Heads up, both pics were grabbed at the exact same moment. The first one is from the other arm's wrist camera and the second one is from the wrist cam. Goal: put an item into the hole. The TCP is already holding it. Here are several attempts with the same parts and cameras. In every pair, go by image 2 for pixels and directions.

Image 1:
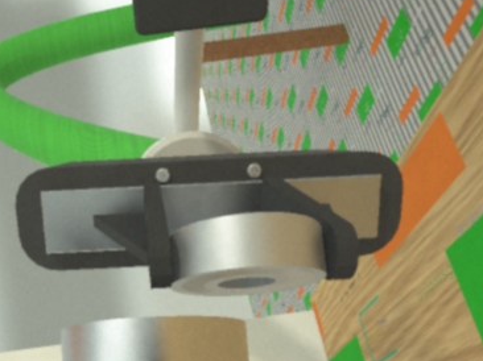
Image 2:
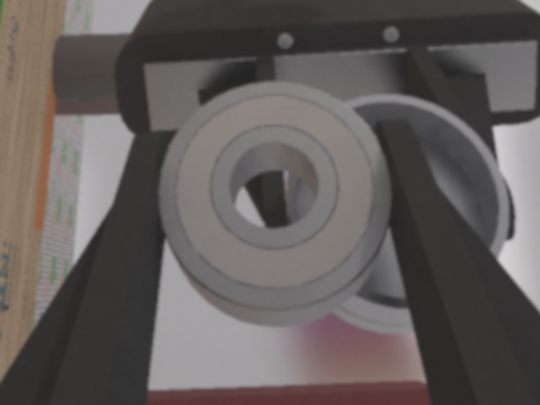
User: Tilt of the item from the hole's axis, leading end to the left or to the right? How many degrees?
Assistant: 0 degrees
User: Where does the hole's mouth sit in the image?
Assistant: [395, 191]
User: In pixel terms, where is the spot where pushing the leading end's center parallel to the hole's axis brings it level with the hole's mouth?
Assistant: [276, 228]

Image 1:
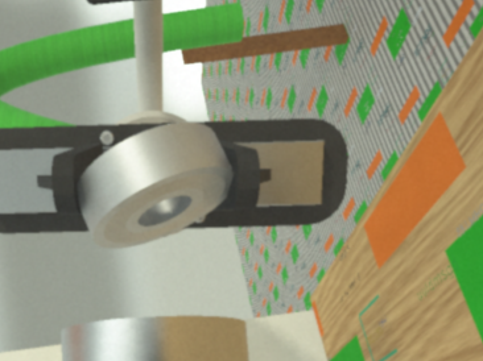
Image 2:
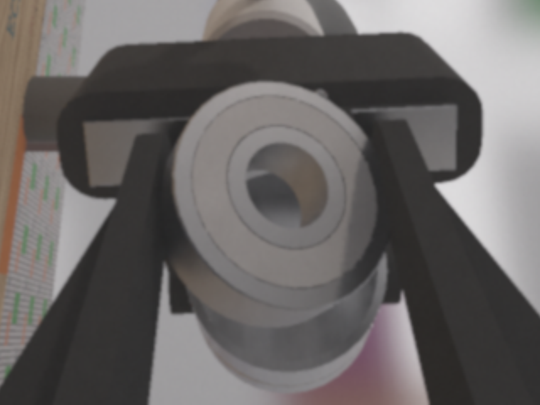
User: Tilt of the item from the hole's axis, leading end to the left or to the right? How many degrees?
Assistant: Left, 20 degrees
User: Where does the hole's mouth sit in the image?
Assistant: [284, 258]
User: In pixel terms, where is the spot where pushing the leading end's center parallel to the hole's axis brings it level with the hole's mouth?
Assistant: [265, 263]

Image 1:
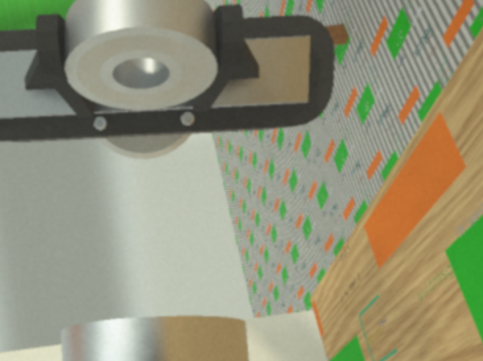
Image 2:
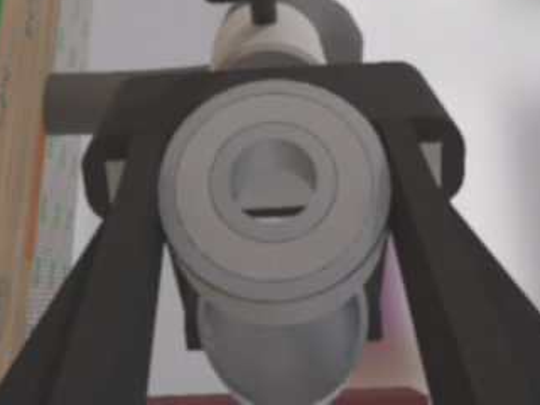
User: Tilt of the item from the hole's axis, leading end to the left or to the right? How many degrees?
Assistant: Right, 2 degrees
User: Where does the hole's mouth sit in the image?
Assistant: [282, 310]
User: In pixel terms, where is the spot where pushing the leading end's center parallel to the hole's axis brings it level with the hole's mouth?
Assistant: [281, 294]

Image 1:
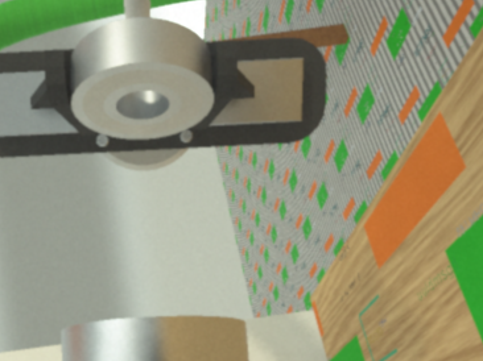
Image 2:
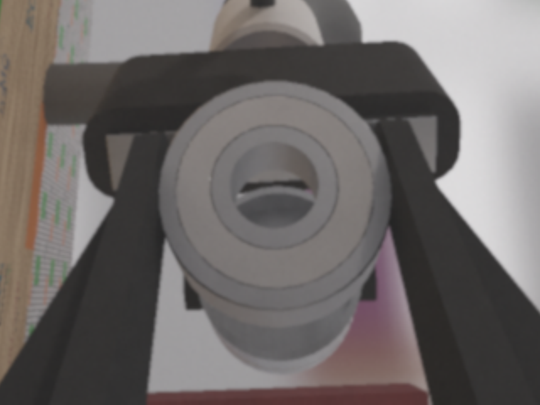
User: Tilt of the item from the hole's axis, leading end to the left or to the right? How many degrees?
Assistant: 0 degrees
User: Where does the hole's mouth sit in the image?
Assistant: [278, 267]
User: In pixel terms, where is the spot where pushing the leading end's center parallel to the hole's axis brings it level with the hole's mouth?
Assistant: [280, 292]

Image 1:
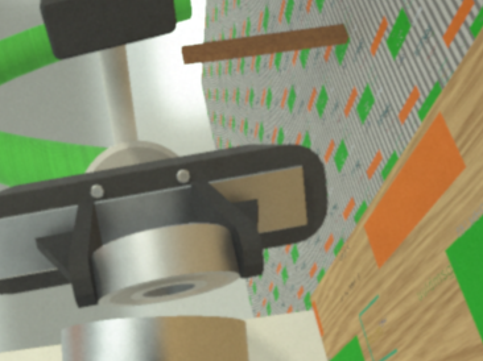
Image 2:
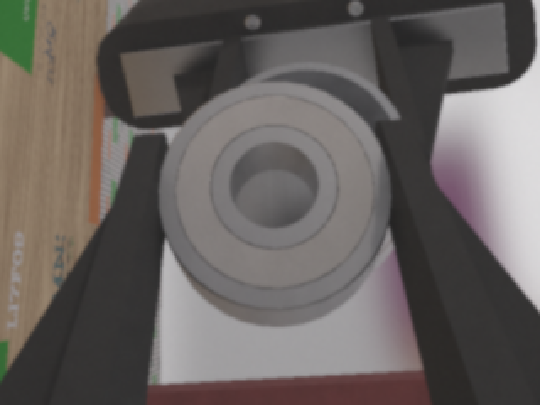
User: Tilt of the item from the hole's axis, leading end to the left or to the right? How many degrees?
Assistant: Left, 7 degrees
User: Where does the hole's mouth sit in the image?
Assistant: [302, 153]
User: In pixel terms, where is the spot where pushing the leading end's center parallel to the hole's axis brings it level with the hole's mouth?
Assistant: [284, 228]

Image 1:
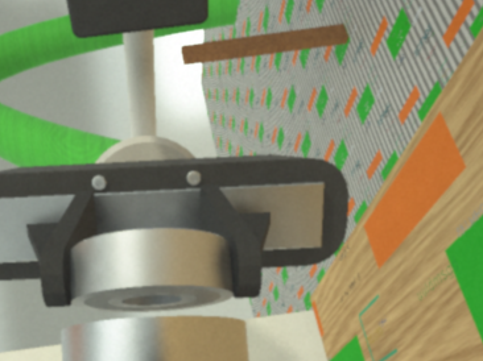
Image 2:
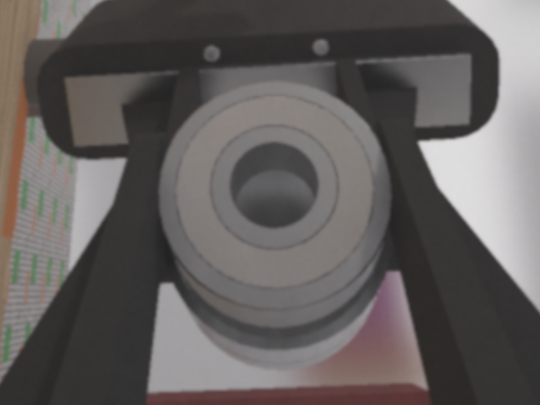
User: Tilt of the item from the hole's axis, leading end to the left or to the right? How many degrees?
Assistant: 0 degrees
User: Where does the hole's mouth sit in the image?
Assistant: [276, 221]
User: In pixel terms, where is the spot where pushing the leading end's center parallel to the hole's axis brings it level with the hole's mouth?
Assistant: [276, 221]
